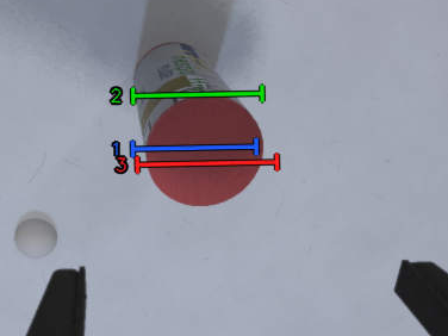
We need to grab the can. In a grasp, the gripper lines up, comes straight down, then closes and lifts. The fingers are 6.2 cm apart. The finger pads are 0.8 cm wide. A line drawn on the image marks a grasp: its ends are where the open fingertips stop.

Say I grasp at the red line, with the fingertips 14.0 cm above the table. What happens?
The fingers miss it, and close on air.
